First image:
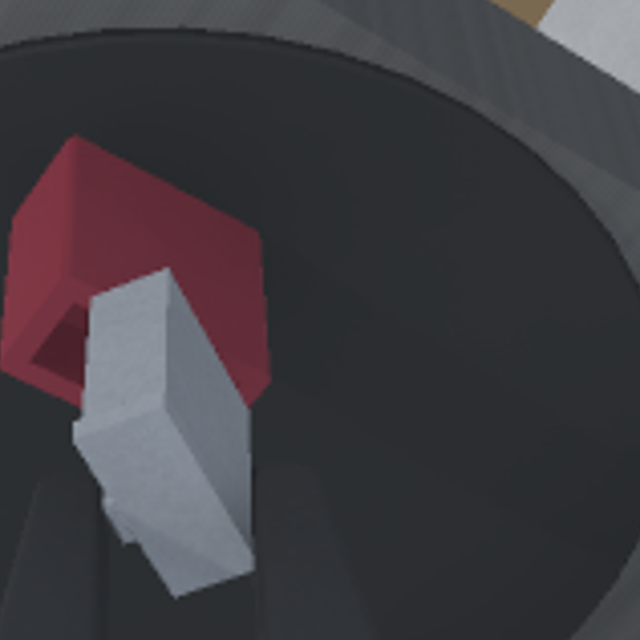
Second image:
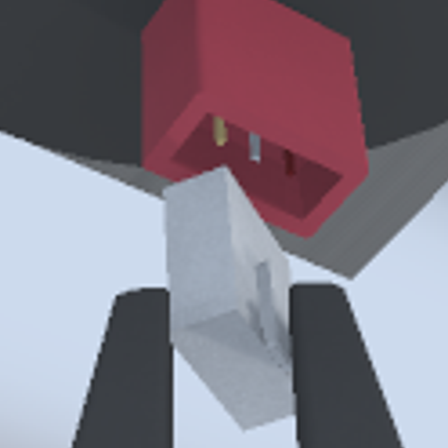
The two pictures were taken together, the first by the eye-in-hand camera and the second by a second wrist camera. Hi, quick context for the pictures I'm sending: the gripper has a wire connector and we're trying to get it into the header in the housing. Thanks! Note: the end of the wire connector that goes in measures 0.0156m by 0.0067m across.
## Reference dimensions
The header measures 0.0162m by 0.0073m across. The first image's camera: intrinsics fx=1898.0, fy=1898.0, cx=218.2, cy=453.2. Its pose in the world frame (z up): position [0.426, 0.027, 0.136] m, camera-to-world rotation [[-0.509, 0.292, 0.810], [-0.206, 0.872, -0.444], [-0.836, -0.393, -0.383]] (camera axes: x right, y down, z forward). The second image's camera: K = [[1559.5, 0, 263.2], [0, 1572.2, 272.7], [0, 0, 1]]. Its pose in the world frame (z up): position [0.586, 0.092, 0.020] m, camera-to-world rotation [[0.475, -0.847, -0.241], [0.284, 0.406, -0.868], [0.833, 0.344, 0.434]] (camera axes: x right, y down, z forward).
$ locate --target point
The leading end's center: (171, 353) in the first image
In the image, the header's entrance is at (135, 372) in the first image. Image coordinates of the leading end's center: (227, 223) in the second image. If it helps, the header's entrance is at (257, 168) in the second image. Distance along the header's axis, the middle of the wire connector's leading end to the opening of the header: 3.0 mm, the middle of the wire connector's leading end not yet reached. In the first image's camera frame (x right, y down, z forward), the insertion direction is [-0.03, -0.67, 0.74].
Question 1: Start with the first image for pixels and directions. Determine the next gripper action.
Swing the wire connector's rear end 2° away from the camera, pivoting on its leading end. Turn it 32° counterclockwise, as seen from its rear end. Shift the wire connector 3.0 mm left and 4.5 mm away from the camera. Then slide it straight in.

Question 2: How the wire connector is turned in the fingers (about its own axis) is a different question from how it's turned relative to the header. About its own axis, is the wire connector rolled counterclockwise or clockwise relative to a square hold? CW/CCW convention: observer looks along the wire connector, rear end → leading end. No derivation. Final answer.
counterclockwise
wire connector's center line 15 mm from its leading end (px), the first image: (169, 472)
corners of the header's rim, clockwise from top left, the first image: (73, 302), (240, 383), (193, 438), (28, 361)
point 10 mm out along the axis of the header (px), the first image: (134, 452)
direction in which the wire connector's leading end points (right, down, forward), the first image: [-0.01, -0.64, 0.77]
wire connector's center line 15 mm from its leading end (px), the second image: (237, 341)
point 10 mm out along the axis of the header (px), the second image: (262, 240)
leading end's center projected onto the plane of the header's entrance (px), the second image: (226, 202)
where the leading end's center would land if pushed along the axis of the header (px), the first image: (171, 329)
